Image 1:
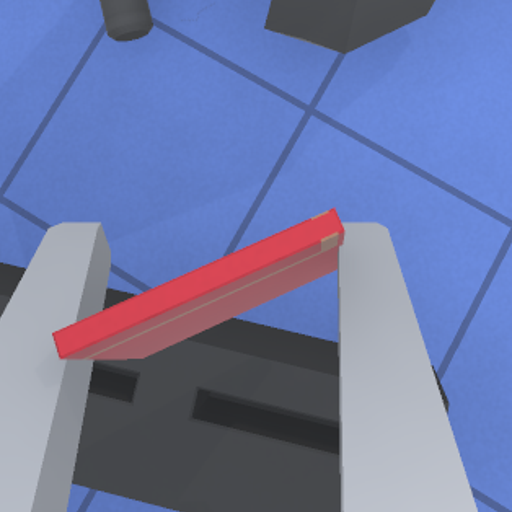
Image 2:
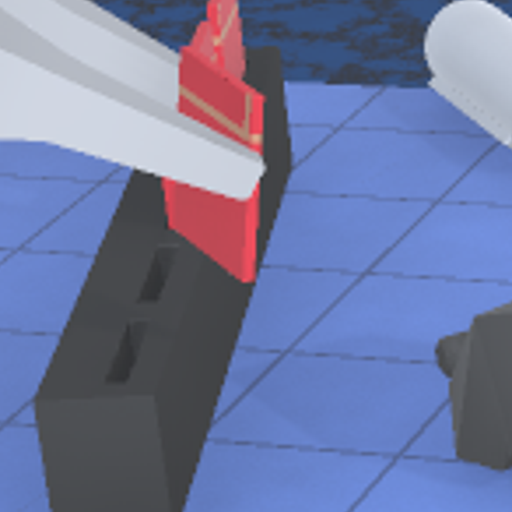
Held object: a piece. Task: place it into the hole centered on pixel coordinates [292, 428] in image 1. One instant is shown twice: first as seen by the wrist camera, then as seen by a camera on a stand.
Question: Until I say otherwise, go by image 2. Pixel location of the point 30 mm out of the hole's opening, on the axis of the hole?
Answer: (102, 179)

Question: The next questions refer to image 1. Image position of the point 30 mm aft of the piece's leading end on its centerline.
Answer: (204, 283)

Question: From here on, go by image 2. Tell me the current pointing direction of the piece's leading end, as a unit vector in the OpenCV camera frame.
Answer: [-0.10, 0.89, 0.45]

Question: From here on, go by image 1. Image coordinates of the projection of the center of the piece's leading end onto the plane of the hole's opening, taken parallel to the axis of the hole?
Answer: (252, 293)

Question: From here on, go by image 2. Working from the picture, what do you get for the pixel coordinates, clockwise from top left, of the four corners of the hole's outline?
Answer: (128, 320), (149, 319), (126, 382), (104, 383)

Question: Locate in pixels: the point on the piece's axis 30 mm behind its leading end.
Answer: (221, 82)

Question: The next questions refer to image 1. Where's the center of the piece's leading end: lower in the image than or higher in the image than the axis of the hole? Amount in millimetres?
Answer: higher, 16.1 mm

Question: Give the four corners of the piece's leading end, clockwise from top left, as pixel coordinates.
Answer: (135, 340), (330, 252), (338, 269), (142, 358)

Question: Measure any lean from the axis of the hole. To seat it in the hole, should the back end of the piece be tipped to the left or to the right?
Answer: left

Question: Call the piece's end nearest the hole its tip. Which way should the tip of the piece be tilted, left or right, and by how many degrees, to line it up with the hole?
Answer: Right, 3 degrees

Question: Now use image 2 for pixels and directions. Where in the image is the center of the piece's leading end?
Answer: (212, 254)

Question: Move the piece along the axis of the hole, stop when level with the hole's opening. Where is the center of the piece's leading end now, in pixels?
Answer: (222, 325)

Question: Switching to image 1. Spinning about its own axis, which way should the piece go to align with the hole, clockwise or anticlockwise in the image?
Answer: It should go clockwise.

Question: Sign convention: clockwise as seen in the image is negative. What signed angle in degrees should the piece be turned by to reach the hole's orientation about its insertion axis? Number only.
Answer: -36

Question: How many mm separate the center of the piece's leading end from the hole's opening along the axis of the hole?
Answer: 12.6 mm

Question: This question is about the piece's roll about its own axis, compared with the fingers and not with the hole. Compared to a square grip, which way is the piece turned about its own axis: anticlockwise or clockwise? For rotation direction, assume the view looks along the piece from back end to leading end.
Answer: anticlockwise

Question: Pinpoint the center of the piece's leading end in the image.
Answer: (238, 304)

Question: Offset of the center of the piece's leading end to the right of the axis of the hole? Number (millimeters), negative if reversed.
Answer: -5.3

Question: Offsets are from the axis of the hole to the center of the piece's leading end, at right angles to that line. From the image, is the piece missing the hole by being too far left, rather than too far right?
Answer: Yes

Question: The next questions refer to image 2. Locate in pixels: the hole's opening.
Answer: (127, 350)

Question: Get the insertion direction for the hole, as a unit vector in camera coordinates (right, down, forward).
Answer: [0.07, 0.89, 0.44]

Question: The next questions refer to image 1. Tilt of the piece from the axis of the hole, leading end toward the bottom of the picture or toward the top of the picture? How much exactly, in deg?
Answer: down, 9 degrees

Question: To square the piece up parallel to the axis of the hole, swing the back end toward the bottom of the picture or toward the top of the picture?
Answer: down

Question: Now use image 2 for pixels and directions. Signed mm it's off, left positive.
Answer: -16.0 mm

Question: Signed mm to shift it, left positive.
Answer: 16.0 mm
